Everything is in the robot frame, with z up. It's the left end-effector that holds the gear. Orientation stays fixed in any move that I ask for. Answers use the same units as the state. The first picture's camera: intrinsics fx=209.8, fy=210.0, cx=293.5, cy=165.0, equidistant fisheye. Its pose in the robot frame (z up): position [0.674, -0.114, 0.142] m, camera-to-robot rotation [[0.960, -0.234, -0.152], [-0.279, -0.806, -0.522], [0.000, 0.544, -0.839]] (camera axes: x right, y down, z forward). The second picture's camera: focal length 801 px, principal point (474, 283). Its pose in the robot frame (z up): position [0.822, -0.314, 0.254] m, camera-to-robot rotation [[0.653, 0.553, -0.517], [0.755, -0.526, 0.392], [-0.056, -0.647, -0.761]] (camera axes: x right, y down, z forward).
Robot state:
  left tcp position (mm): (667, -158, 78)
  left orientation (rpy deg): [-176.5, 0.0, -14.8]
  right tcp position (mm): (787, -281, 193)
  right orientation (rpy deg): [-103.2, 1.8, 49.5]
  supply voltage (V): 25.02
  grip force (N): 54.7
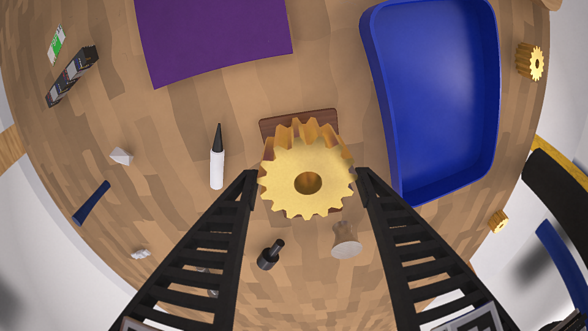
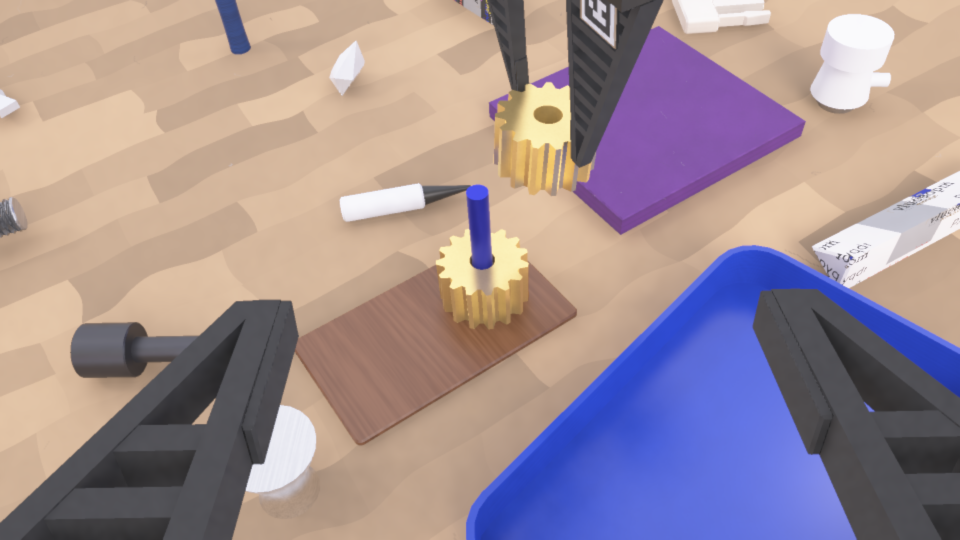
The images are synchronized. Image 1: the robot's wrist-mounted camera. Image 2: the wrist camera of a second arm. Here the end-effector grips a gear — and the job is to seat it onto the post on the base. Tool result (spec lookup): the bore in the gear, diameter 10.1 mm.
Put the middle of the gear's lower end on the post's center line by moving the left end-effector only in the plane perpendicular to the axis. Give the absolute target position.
(660, -184, 78)
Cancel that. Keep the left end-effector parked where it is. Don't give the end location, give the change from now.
(0, 0, 0)
